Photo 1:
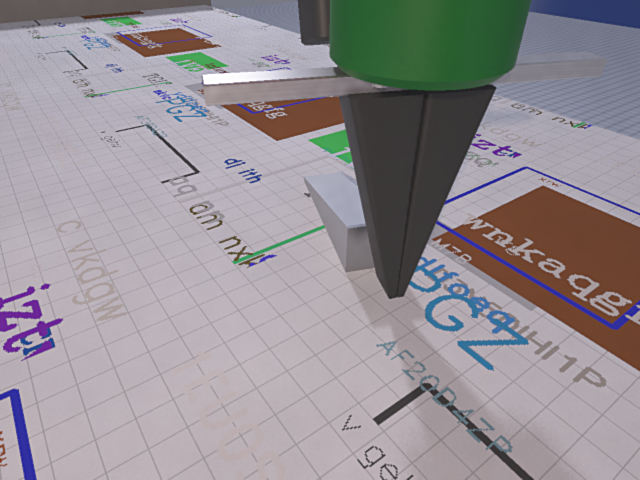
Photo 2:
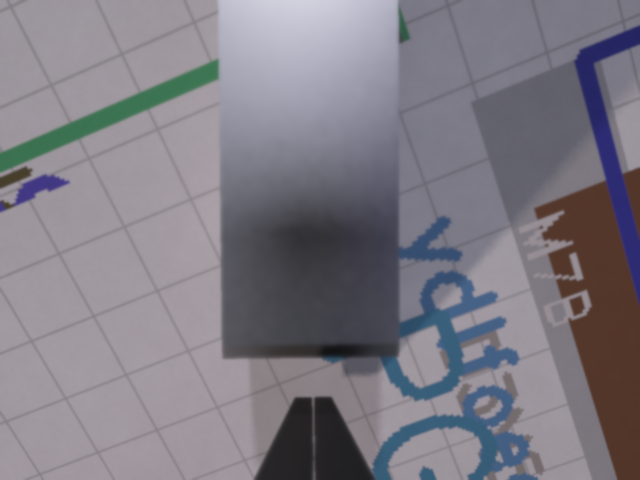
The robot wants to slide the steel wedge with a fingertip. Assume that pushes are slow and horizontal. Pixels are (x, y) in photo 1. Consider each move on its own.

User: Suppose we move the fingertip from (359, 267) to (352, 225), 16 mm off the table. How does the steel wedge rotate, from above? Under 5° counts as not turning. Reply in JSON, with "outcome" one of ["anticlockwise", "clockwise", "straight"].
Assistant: {"outcome": "straight"}

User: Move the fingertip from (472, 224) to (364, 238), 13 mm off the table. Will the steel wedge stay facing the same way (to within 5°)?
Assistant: No.

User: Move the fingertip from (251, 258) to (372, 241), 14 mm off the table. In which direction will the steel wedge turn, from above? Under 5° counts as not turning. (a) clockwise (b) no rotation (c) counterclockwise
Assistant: c

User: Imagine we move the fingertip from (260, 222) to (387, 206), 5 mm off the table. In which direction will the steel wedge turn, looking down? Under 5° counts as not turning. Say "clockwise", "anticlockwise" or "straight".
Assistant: clockwise

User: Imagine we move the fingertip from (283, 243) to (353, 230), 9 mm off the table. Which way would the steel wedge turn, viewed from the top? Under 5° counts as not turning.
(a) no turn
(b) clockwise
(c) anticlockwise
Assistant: c

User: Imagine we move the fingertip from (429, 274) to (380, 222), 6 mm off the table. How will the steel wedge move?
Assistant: It slides along with almost no turn.

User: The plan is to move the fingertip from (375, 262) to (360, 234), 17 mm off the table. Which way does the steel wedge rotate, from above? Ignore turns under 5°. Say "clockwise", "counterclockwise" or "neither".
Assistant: neither

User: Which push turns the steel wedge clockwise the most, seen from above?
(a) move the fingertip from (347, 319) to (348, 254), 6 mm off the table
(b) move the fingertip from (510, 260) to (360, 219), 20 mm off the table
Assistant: (b)

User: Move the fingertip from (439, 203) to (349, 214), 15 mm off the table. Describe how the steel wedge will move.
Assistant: It slides, and turns clockwise by about 15° (seen from above).

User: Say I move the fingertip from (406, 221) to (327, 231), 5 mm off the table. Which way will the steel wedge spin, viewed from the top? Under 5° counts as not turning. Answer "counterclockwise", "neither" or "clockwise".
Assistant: clockwise
